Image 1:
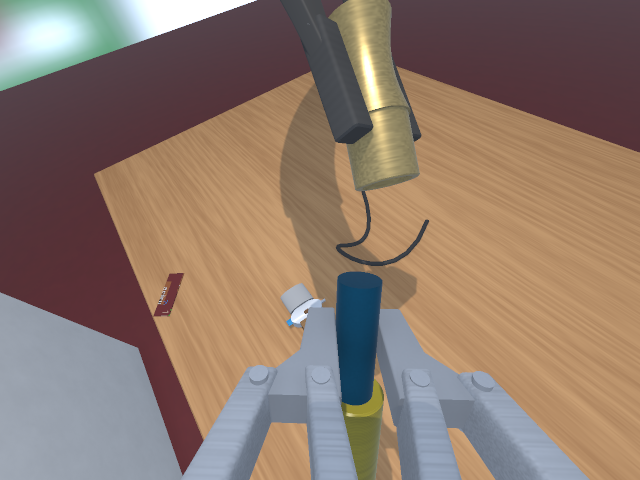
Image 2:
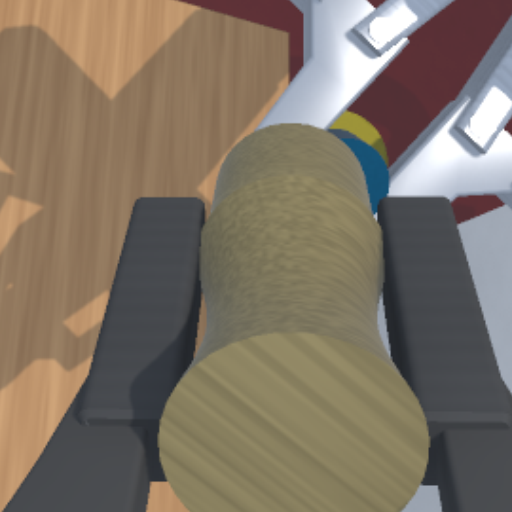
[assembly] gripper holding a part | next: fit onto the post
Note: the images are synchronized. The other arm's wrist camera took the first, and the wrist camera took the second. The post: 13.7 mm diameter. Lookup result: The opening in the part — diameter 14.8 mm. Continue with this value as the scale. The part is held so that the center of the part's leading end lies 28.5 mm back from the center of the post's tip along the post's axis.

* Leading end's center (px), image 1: [386, 183]
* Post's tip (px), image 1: [359, 279]
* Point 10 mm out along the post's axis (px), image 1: [361, 247]
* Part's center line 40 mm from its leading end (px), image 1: [360, 46]
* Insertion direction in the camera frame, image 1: [-0.01, 0.97, 0.26]
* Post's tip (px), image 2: [345, 181]
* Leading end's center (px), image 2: [290, 192]
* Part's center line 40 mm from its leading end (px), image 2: [292, 398]
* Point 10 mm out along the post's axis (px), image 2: [349, 188]
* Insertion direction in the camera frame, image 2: [0.06, -0.04, 1.00]
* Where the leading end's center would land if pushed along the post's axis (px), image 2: [292, 172]
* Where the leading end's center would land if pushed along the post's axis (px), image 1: [378, 274]

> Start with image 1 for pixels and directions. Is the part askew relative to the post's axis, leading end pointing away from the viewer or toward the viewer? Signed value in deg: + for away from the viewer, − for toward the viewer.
-10

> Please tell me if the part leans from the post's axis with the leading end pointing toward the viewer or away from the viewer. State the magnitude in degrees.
Toward, 10°

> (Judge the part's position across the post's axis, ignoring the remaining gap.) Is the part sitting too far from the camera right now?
Yes

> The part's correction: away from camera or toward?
Toward the camera.

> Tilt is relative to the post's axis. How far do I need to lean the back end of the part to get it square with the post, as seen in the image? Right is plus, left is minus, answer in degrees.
15°

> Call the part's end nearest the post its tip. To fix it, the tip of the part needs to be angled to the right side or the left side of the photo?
It needs to be angled to the left side.

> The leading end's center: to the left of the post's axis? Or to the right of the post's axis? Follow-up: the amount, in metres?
Right, 0.0057 m

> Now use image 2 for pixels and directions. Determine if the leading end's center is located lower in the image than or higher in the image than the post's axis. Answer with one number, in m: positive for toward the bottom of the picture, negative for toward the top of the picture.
-0.0014

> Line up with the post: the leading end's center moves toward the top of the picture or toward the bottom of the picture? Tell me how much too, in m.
Down, 0.0014 m

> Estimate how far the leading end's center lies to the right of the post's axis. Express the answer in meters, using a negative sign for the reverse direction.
-0.0082

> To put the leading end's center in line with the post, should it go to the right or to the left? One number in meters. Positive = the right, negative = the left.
0.0082
